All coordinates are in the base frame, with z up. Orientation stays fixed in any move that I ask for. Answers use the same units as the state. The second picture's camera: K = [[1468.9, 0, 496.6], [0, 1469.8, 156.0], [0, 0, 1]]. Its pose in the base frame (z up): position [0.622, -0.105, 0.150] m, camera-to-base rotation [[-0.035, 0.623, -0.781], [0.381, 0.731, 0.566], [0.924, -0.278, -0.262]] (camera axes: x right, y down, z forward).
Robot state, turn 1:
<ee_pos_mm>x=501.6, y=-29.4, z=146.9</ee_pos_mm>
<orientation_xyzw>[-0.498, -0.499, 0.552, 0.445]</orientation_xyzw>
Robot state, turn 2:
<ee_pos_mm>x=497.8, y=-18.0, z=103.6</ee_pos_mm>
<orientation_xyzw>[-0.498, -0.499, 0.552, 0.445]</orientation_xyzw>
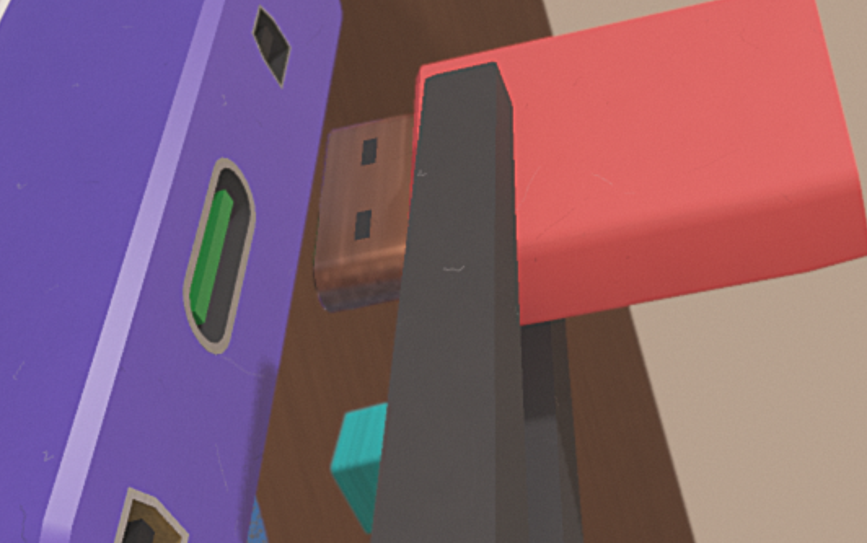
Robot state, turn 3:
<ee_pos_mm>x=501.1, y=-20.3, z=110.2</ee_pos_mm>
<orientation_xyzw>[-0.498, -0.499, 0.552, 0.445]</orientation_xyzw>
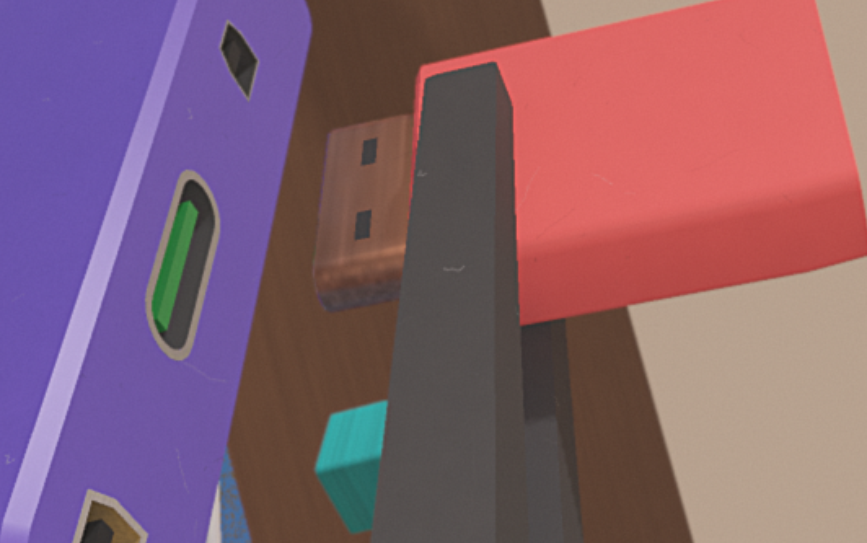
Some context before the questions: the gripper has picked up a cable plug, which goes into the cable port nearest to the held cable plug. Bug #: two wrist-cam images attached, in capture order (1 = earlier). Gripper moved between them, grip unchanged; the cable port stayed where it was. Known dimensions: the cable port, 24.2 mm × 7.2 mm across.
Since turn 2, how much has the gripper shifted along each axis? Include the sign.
x=3.3, y=-2.3, z=6.6

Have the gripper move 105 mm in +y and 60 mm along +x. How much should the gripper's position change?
x=60.0, y=105.0, z=0.0

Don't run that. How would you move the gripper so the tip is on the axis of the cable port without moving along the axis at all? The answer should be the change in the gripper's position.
x=-5.7, y=4.1, z=0.0
